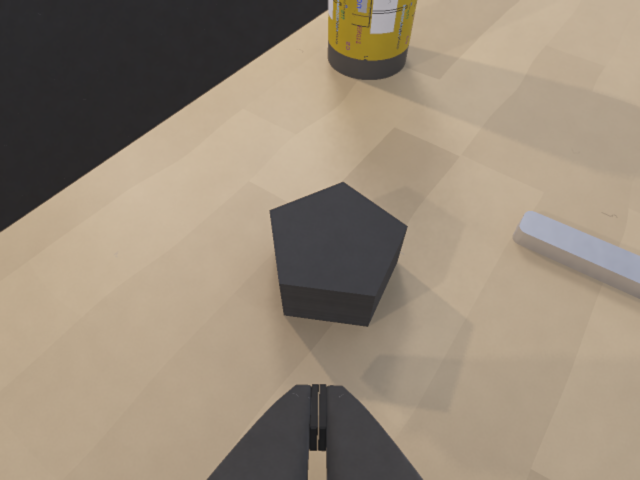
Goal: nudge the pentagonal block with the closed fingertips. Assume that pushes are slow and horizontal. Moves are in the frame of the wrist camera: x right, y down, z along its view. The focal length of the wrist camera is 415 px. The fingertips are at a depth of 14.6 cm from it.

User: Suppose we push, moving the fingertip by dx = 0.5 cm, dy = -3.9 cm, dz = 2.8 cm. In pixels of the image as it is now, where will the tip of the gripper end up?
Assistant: (331, 275)

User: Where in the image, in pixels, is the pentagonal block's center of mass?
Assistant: (333, 254)

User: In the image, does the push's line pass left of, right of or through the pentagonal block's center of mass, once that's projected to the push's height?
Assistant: Through it

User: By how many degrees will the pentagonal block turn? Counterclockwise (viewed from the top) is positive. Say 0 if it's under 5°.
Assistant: 0
